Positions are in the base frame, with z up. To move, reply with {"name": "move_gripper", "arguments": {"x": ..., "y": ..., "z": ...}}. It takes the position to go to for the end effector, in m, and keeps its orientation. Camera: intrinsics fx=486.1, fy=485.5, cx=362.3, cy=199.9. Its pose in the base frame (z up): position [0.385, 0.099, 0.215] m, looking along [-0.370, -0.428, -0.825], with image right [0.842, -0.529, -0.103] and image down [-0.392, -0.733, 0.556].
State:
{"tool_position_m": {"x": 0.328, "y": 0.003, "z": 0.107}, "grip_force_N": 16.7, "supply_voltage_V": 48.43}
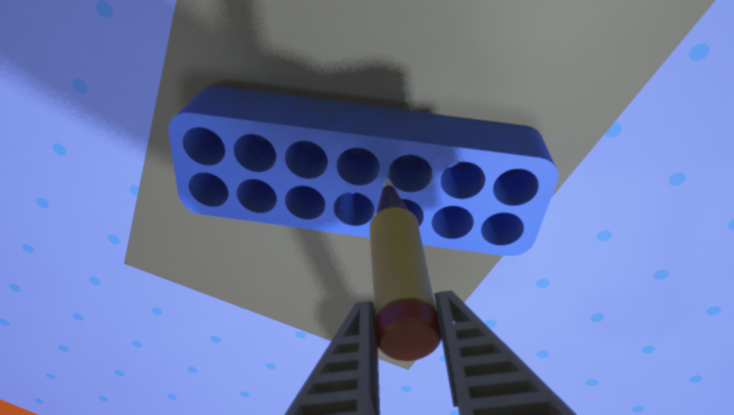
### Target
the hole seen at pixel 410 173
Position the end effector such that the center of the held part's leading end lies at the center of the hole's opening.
{"name": "move_gripper", "arguments": {"x": 0.338, "y": 0.000, "z": 0.105}}

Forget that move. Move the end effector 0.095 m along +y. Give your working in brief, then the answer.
Now at {"x": 0.328, "y": 0.003, "z": 0.107}
Move by {"x": 0.000, "y": 0.095, "z": 0.000}
x: 0.328 + 0.000 = 0.328
y: 0.003 + 0.095 = 0.098
z: 0.107 + 0.000 = 0.107
Answer: {"name": "move_gripper", "arguments": {"x": 0.328, "y": 0.098, "z": 0.107}}
